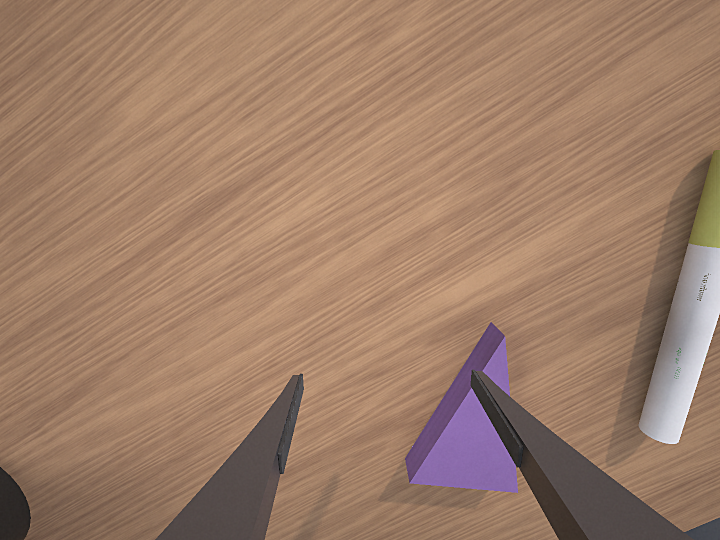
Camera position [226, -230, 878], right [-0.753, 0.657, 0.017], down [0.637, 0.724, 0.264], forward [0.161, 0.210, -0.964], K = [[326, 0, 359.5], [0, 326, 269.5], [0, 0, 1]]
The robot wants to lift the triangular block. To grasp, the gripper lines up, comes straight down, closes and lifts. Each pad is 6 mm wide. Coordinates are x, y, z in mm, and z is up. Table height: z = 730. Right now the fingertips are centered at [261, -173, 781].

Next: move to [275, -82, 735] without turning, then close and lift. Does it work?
No.

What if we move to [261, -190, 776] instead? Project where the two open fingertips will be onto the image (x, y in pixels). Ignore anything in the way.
[272, 339] and [436, 336]

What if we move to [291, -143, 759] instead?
[307, 436] and [437, 432]
